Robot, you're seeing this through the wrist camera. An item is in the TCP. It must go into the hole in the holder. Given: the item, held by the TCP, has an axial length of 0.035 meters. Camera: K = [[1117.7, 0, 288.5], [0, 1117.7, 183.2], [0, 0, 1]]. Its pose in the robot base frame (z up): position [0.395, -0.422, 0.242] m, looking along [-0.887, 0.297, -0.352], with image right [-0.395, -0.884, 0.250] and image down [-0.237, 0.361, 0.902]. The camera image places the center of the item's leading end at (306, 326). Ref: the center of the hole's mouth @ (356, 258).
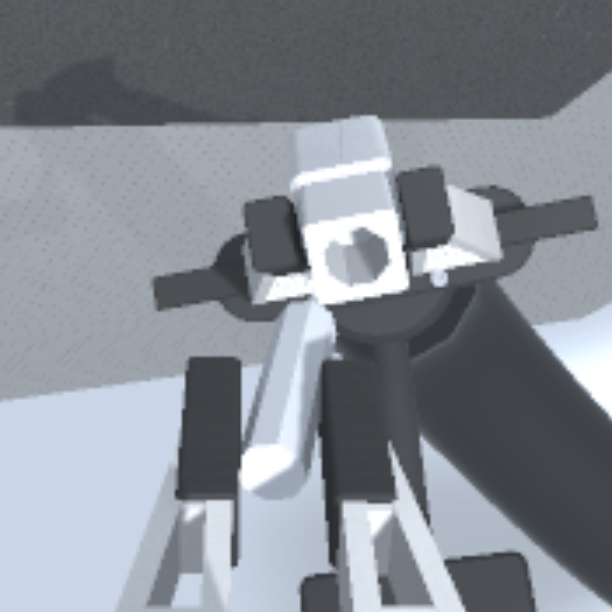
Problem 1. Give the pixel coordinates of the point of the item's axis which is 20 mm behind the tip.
(288, 402)
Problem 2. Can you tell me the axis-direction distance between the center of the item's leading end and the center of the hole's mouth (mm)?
2.6 mm
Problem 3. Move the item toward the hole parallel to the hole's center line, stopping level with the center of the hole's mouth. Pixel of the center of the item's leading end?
(305, 317)
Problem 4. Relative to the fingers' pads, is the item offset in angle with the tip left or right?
Right
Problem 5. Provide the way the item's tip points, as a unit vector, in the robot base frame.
[-0.74, -0.03, -0.67]
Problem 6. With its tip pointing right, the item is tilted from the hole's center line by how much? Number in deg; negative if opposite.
10
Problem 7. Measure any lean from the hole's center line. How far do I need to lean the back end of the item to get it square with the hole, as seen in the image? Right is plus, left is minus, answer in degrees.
10°
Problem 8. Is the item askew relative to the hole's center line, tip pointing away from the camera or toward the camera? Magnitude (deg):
Toward, 1 degree
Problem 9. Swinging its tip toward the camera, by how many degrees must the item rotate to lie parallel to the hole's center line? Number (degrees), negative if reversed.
-1
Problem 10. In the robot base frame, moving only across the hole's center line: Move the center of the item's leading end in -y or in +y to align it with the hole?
-y
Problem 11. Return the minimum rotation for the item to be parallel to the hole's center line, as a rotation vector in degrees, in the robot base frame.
[7, -3, -7]
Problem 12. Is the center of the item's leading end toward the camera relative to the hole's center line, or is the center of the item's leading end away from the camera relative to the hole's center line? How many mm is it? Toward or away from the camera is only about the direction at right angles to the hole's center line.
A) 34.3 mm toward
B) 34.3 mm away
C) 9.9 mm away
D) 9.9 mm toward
C
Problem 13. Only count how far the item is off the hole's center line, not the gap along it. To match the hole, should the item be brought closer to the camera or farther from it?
Closer
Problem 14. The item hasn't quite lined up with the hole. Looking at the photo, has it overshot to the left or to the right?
It has overshot to the left.
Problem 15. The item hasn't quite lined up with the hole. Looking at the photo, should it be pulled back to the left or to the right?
It should be pulled back to the right.
